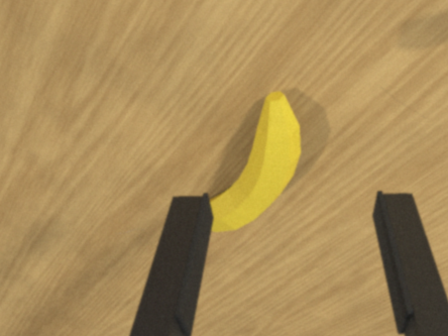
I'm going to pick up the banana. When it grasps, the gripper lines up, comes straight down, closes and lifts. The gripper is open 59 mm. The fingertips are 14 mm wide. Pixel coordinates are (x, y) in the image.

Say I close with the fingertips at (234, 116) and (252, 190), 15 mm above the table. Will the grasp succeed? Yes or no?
No
